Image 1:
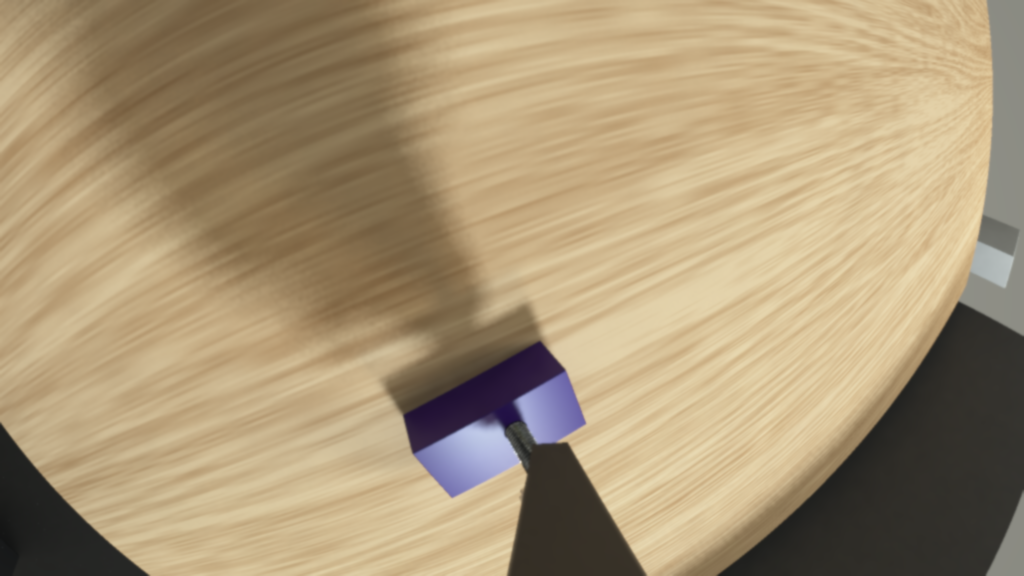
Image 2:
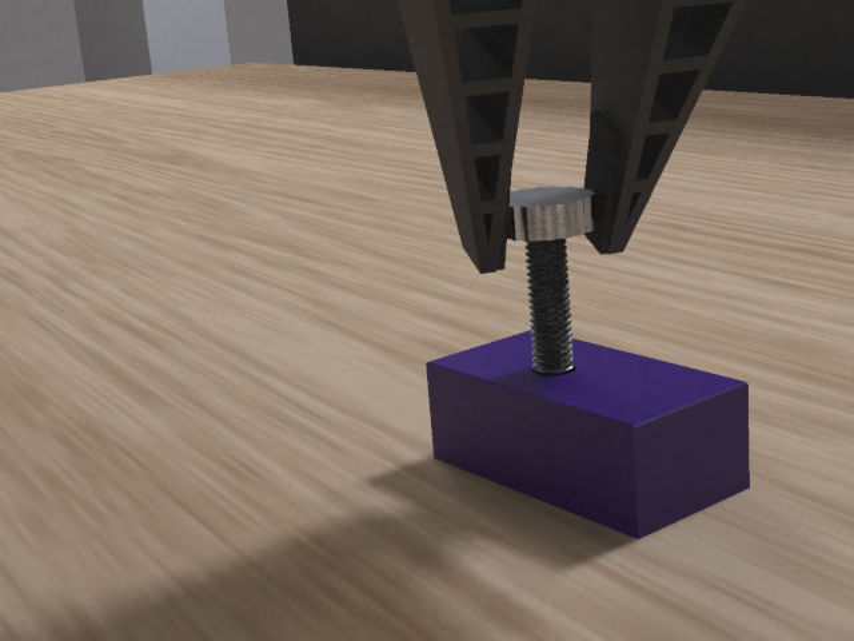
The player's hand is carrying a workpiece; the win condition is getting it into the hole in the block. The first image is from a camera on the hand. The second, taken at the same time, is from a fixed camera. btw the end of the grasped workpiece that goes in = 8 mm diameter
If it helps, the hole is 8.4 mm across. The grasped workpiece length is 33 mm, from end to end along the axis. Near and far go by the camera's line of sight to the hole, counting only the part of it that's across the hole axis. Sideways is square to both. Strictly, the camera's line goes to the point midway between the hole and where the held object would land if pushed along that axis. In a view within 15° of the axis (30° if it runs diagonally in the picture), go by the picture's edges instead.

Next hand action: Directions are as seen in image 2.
It's lined up and straight, so guide it straight in.

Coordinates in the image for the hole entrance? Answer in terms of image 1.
(515, 430)

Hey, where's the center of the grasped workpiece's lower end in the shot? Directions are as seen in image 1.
(515, 430)

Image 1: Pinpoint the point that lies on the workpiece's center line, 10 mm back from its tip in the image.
(527, 449)

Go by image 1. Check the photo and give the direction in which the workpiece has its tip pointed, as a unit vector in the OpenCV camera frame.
[-0.36, -0.36, 0.86]

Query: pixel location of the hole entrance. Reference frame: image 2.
(553, 368)

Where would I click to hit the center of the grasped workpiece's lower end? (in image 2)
(553, 368)

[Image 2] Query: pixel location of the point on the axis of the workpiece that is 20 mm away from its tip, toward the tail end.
(547, 266)

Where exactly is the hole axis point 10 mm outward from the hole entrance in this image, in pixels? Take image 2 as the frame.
(551, 318)

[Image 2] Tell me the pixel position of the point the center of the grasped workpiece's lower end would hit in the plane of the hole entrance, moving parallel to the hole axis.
(553, 369)

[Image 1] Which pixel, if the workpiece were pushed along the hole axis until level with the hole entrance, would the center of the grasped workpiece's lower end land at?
(515, 430)
